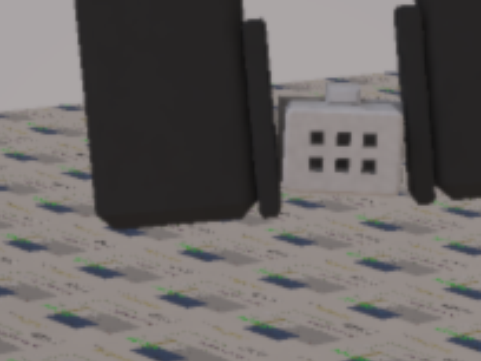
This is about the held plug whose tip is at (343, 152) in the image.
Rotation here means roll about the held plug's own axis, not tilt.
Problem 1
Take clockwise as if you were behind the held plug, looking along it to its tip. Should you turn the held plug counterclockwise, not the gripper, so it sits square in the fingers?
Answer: no
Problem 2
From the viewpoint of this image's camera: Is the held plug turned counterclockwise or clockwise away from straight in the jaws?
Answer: clockwise
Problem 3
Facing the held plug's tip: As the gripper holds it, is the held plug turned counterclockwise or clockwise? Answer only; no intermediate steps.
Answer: clockwise
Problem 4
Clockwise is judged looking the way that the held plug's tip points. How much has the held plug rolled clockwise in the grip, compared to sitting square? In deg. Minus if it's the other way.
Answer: -8
